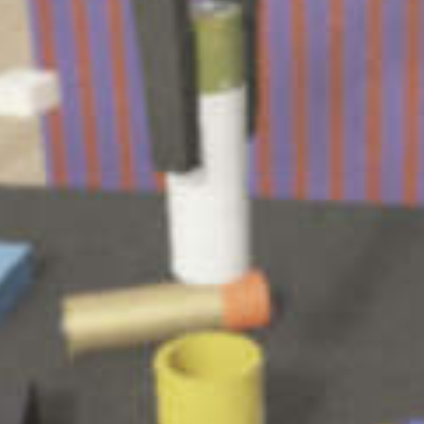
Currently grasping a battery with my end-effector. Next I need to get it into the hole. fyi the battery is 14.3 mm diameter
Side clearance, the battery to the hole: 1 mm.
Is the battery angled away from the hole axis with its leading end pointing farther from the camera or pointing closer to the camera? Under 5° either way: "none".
none

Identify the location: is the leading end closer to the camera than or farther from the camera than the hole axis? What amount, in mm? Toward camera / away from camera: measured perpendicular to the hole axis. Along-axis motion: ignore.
farther, 3.7 mm

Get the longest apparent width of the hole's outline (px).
85 px

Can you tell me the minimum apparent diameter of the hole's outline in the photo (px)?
41 px

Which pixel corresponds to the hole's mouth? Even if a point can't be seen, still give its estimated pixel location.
[208, 357]

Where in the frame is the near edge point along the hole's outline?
[209, 378]

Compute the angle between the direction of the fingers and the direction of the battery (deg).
4°

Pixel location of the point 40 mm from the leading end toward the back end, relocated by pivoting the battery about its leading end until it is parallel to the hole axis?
[202, 61]

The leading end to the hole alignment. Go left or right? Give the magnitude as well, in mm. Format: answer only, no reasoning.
left, 1.6 mm

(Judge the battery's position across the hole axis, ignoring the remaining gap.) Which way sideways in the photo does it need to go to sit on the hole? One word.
left

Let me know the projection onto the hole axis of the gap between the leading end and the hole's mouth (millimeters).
16.9 mm

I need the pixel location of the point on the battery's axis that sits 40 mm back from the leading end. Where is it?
[202, 63]

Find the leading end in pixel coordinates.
[212, 268]

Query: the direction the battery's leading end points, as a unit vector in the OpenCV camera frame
[0.01, 0.92, 0.40]

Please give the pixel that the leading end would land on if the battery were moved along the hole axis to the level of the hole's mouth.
[216, 347]

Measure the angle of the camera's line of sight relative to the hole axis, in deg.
61°

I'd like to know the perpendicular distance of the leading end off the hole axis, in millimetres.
4.0 mm
